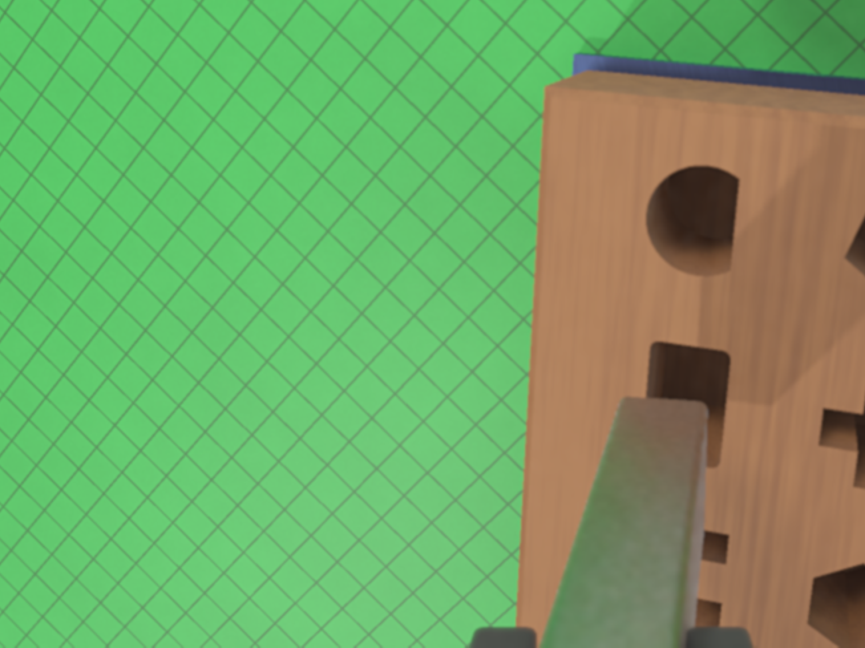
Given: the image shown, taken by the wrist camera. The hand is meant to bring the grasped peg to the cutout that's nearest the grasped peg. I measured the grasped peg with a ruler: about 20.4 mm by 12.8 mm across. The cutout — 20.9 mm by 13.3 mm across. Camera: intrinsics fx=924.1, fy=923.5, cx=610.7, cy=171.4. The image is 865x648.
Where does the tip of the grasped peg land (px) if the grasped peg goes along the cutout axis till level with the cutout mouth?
(678, 410)
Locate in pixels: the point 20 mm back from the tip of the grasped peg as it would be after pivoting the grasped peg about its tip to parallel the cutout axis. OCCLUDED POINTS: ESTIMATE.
(637, 541)
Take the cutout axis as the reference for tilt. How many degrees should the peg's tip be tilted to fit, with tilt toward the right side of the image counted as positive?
3°
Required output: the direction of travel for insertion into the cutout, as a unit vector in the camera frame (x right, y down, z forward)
[0.21, -0.19, 0.96]
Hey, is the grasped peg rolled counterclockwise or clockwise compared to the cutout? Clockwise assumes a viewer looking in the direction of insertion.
Counterclockwise
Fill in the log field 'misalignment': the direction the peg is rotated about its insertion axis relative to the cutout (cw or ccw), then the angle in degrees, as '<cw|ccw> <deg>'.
ccw 4
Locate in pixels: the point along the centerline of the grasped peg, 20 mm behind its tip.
(646, 543)
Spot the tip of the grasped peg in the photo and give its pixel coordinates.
(662, 462)
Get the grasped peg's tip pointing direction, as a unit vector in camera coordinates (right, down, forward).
[0.15, -0.20, 0.97]
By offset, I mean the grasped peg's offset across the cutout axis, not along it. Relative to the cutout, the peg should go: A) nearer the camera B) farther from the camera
A
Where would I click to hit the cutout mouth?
(685, 405)
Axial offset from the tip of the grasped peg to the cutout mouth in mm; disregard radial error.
17.2 mm
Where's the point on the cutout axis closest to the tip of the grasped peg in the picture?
(669, 456)
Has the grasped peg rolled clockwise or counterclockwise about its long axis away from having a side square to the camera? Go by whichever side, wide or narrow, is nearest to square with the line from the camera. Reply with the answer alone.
Counterclockwise
